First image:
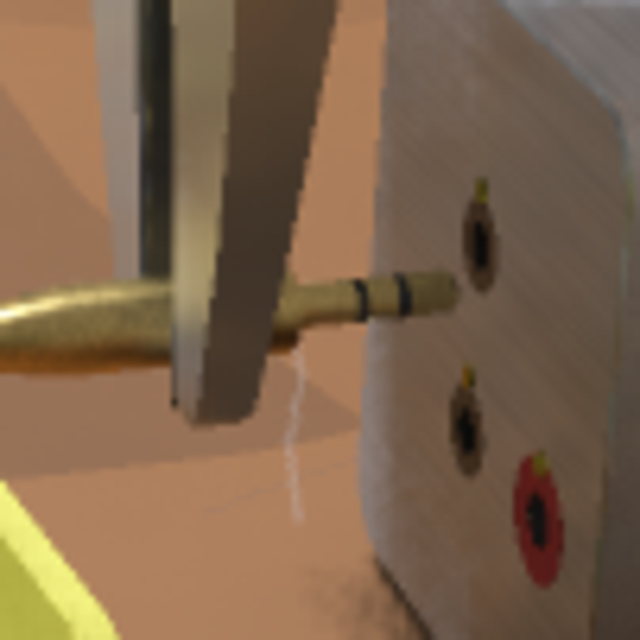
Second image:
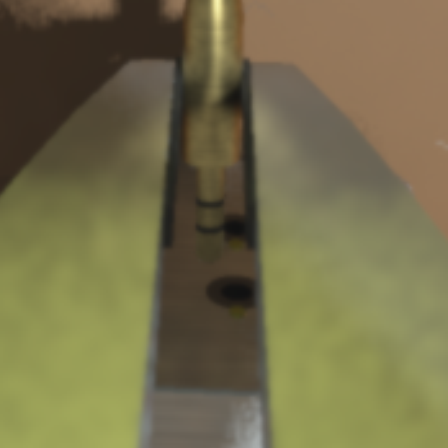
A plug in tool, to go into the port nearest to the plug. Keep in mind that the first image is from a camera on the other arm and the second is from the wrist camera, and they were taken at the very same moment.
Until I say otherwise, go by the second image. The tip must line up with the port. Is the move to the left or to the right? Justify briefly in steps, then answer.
Tip at (209,257), port at (236,292)
Gap along the axis ≈ 3.5 mm
Pushed straight in, it lands at (207,282)
Its miss has a component of 30.0 px to the left
Scale that way ≈ 8.02 px/mm
Offset = 30.0 / 8.02 = 3.7 mm
So: Right

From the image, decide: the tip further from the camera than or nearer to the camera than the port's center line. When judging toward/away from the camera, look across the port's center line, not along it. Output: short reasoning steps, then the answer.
The second image: tip at (209,257), port at (236,292)
The first image: tip at (453,290), port at (480,245)
Let g be the gap along the axis, d the offset away from the second image's camera, and s the offset to the right in the second image
s ≈ -3.7 mm
In the second image it looks 4.0 mm out along the axis: 0.85 g + 0.52 d + 0.01 s = 4.0
In the first image it looks 3.4 mm across the axis (down is positive): 0.9 d - 0.44 s = 3.4
Solving: g = 3.5 mm, d = 2.0 mm
So: Further

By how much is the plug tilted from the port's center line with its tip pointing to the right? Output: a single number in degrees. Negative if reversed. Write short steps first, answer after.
Tip at (209,257)
30 mm back along its center line: (213,30)
If it were straight, that would be at (222,31)
The difference has a component of 9.5 px to the left
At about 8.61 px/mm, that's 9.5 / 8.61 = 1.1 mm
Its tail end leans asin(1.1 / 30) = 2° that way, so its tip points to the right
So: 2
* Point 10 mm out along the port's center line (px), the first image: (362,254)
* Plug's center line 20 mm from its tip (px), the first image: (213,315)
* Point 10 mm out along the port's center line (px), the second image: (241,220)
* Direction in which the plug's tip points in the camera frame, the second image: [-0.03, 0.92, 0.38]
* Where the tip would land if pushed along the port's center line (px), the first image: (494,287)
